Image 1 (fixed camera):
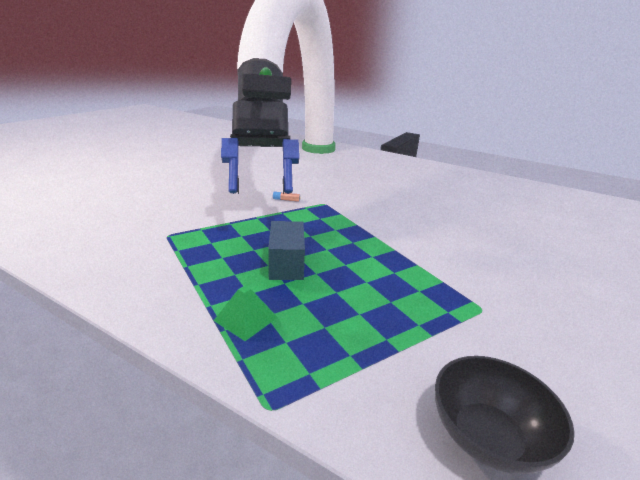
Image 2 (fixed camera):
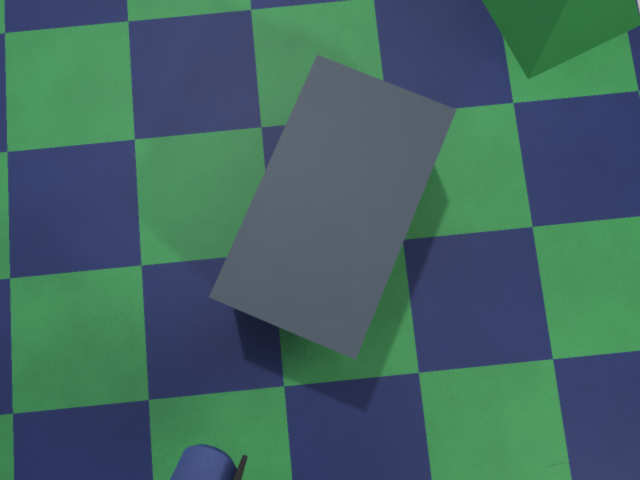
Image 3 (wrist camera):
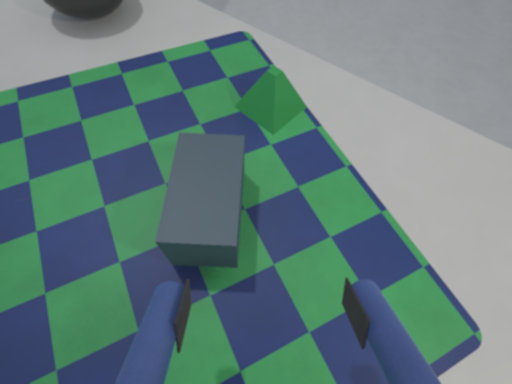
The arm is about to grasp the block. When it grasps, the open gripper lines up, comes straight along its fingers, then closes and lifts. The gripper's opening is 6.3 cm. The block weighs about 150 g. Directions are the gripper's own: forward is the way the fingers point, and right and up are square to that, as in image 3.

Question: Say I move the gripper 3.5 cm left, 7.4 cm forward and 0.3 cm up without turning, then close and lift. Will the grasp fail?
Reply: No.

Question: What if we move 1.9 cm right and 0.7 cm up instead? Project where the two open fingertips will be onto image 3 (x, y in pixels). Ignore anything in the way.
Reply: (236, 276) and (389, 275)

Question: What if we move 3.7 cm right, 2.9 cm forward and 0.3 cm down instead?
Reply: (273, 258) and (394, 257)
